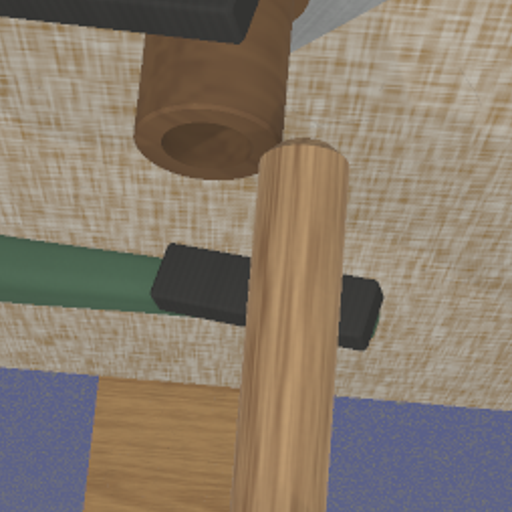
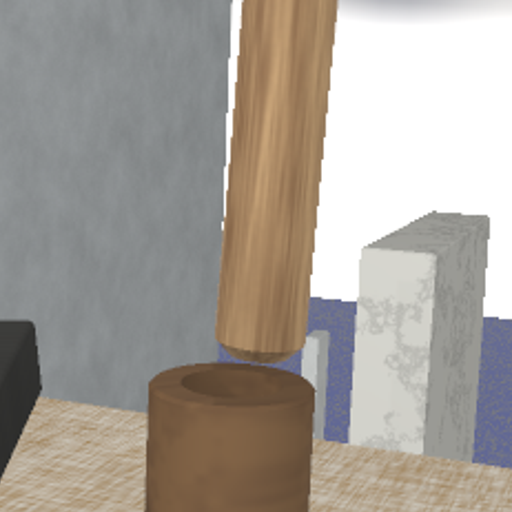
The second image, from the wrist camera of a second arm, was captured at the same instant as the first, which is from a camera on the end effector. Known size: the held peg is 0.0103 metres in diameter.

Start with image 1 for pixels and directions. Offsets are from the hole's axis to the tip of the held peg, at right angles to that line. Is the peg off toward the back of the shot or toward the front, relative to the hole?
Toward the front

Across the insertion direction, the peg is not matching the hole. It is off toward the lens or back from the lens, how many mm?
Toward the lens, 1.2 mm.

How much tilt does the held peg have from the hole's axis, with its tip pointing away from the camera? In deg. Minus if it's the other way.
-3
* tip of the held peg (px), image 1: (305, 151)
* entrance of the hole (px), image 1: (207, 146)
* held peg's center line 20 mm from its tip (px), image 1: (292, 317)
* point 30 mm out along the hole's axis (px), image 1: (182, 393)
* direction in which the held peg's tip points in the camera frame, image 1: [0.09, -0.97, 0.24]
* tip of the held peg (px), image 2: (258, 354)
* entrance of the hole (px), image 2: (232, 383)
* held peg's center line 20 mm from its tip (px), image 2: (274, 179)
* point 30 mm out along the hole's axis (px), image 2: (244, 90)
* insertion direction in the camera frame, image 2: [-0.05, 0.99, 0.15]
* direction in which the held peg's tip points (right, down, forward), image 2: [-0.09, 0.98, 0.17]
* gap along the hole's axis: 0.3 mm
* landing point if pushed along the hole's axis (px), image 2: (258, 357)
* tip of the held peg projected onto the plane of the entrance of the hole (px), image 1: (305, 149)
